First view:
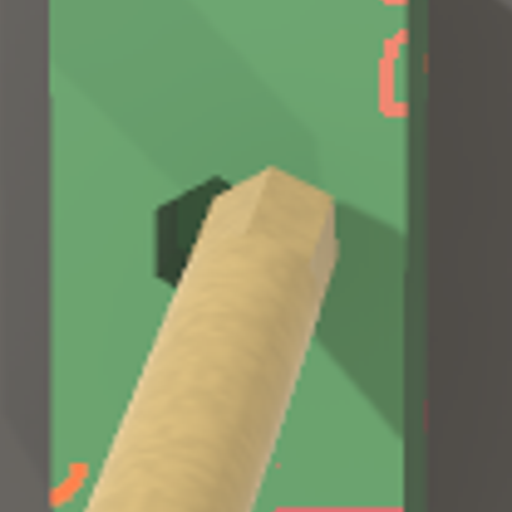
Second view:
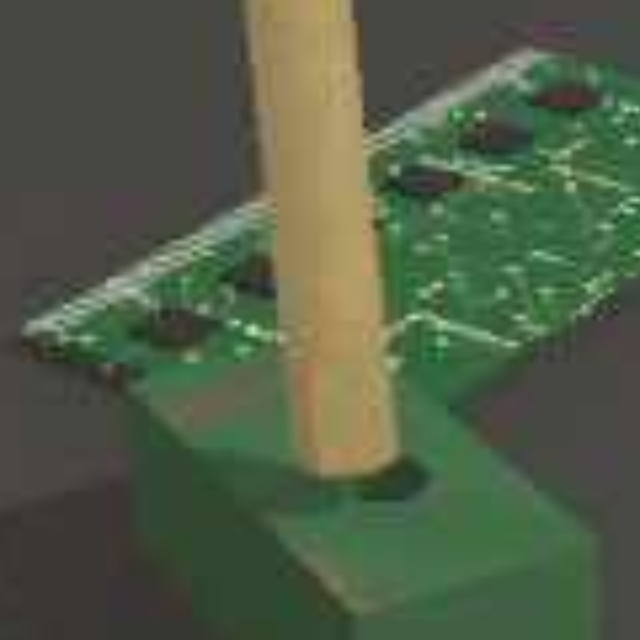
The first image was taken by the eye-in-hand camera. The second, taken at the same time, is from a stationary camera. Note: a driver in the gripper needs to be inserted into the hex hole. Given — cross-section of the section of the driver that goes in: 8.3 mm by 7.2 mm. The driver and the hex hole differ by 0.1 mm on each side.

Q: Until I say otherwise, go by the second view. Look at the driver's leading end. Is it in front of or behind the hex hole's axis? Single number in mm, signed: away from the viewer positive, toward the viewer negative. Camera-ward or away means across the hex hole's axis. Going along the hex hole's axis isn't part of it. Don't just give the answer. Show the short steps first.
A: The second view: tip at (347, 467), hex hole at (381, 477)
The first view: tip at (277, 224), hex hole at (216, 243)
Let g be the gap along the axis, d the offset away from the second view's camera, and s the offset to the right in the second view
s ≈ -2.8 mm
In the second view it looks 0.9 mm out along the axis: 0.87 g + 0.5 d = 0.9
In the first view it looks -3.1 mm out along the axis: 0.23 g + 0.97 d + 0.11 s = -3.1
Solving: g = 3.1 mm, d = -3.6 mm
=> -3.6
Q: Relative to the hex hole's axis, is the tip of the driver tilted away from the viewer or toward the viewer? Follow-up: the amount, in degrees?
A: Toward, 15 degrees
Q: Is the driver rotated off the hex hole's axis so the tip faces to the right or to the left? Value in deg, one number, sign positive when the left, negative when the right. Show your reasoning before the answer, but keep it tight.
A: Tip at (347, 467)
30 mm back along its center line: (308, 98)
If it were straight, that would be at (338, 123)
The difference has a component of 30.9 px to the left
At about 12.86 px/mm, that's 30.9 / 12.86 = 2.4 mm
Its rear end leans asin(2.4 / 30) = 5° that way, so its tip points to the right
=> -5
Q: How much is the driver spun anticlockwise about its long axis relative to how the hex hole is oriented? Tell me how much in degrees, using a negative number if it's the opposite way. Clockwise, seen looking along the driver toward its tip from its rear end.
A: 2
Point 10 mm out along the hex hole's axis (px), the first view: (194, 275)
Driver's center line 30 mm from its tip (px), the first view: (188, 461)
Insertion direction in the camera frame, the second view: [0.05, 0.93, 0.36]
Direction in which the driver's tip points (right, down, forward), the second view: [0.11, 0.99, 0.10]
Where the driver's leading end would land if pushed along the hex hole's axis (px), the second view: (348, 500)
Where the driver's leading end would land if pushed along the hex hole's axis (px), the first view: (283, 215)
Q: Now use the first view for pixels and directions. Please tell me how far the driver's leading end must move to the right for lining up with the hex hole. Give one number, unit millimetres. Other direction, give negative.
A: -4.2
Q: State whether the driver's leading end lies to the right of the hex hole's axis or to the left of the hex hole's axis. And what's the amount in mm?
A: Right, 4.2 mm
